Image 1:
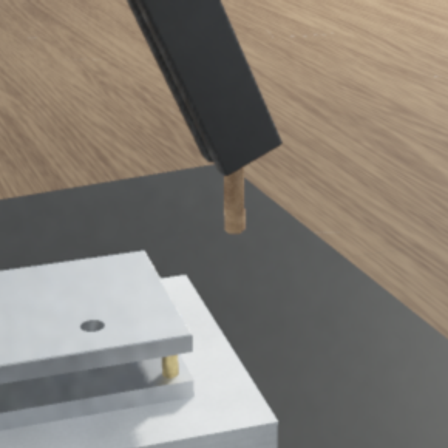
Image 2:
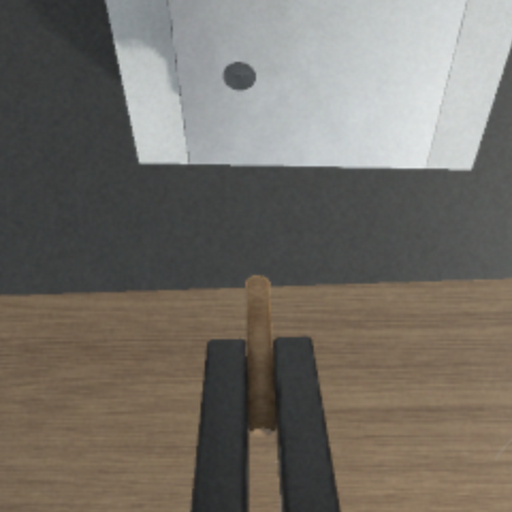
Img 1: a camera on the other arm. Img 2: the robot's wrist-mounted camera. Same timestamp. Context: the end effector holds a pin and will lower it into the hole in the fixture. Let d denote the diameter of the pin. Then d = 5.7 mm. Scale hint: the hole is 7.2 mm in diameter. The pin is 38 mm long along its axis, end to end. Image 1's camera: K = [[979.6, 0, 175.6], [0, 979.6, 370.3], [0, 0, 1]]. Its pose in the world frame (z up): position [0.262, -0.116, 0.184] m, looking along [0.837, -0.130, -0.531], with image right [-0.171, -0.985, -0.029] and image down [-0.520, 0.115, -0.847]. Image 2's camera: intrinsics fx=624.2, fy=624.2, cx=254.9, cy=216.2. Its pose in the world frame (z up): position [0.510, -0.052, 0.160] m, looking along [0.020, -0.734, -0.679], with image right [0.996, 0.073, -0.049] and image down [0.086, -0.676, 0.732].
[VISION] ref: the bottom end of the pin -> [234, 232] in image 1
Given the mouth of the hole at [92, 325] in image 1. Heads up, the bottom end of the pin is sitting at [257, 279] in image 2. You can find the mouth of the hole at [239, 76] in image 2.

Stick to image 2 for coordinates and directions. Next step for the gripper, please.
Swing the pin's back end 4.3 degrees left, pivoting on its leading end. Shift the pin 7.8 mm left and 43.4 mm closer to the camera. Then push it straight in.
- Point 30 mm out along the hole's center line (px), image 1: [84, 228]
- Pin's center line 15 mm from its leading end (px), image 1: [233, 181]
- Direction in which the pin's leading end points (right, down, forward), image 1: [0.04, 0.88, 0.47]
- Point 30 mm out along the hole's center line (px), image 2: [228, 172]
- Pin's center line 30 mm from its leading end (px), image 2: [261, 394]
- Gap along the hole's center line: 21.0 mm
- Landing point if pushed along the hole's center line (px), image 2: [261, 216]
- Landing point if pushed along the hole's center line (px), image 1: [234, 296]

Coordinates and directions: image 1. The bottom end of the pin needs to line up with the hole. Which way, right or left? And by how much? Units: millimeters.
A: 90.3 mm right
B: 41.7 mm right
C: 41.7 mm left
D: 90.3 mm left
C

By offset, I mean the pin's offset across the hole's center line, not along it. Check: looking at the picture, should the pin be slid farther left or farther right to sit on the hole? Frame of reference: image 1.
Farther left
